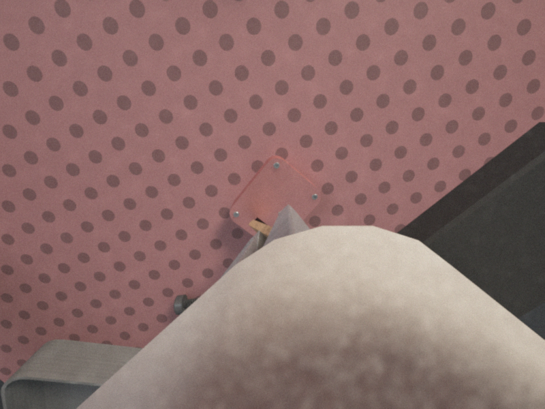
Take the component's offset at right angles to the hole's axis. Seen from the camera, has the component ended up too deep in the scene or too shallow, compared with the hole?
Too shallow

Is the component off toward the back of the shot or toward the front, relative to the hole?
Toward the front

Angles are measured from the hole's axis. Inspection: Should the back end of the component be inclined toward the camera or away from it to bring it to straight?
The back end should be inclined 17.0° away from the camera.

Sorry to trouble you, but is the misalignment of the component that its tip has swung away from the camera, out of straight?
Yes

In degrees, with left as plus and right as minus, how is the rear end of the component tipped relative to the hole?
-12.0°

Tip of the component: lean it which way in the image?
Right

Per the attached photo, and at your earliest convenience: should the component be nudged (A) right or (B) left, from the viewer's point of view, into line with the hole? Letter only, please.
A
